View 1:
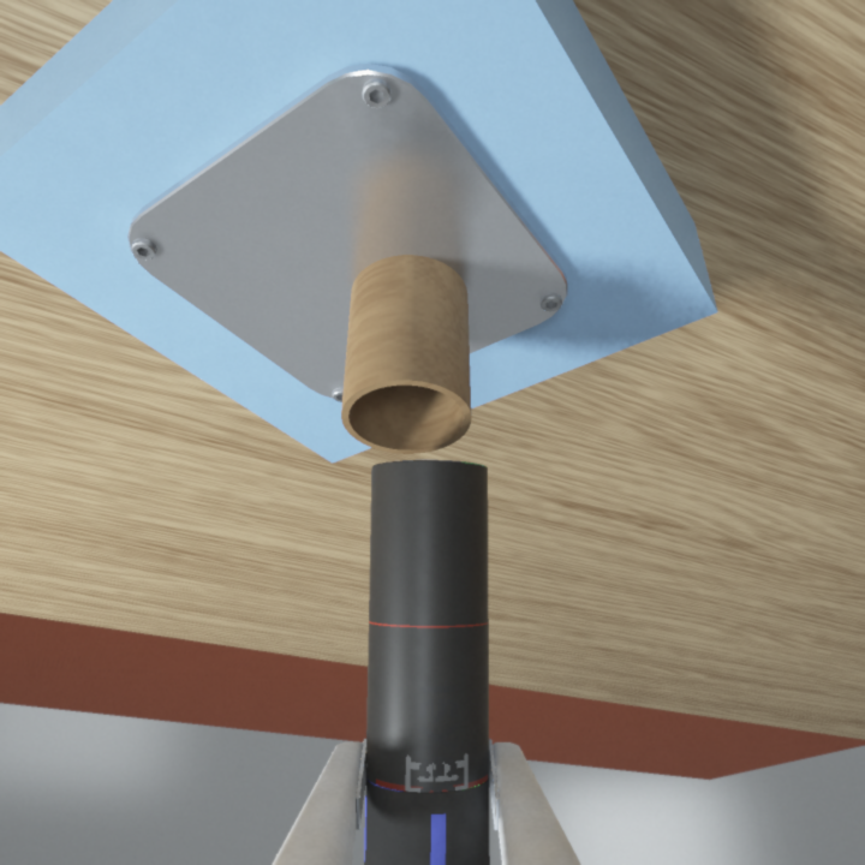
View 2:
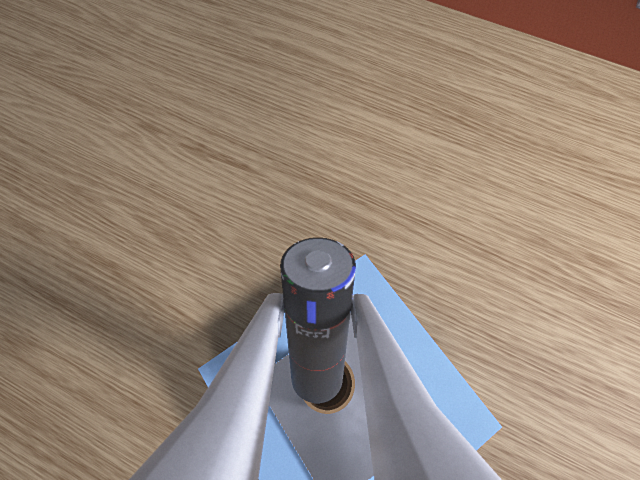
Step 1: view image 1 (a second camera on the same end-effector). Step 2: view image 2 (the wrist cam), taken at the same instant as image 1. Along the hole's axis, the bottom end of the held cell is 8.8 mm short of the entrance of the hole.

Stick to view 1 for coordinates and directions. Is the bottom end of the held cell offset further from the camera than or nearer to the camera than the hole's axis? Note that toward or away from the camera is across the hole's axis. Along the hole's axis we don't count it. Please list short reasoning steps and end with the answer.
Tip at (429, 466), hole at (406, 419)
Gap along the axis ≈ 8.8 mm
Pushed straight in, it lands at (430, 425)
Its miss has a component of 5.7 px further from the camera
Scale that way ≈ 3.01 px/mm
Offset = 5.7 / 3.01 = 1.9 mm
=> further

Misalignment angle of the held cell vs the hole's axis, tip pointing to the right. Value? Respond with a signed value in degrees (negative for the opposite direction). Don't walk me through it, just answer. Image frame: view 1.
0

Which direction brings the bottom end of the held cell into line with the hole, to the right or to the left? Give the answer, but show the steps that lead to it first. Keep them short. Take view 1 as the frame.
Tip at (429, 466), hole at (406, 419)
Gap along the axis ≈ 8.8 mm
Pushed straight in, it lands at (430, 425)
Its miss has a component of 23.7 px to the right
Scale that way ≈ 5.37 px/mm
Offset = 23.7 / 5.37 = 4.4 mm
=> left

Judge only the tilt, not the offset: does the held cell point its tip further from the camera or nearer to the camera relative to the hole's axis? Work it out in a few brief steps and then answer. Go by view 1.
If it were straight, the held cell would be seen about 59° from end-on
It's seen about 83° from end-on
Its tail end leans 83 - 59 = 24° further from the camera, so its tip points nearer to the camera
=> nearer
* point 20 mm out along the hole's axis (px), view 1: (403, 516)
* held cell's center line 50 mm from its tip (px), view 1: (427, 756)
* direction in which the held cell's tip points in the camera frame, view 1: [0.01, -0.99, 0.16]
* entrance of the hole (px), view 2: (327, 383)
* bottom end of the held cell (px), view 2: (317, 377)
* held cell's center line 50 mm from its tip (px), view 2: (317, 305)
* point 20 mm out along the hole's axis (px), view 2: (328, 382)
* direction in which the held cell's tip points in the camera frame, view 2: [-0.01, 0.72, 0.70]
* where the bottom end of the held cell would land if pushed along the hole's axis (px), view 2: (317, 378)
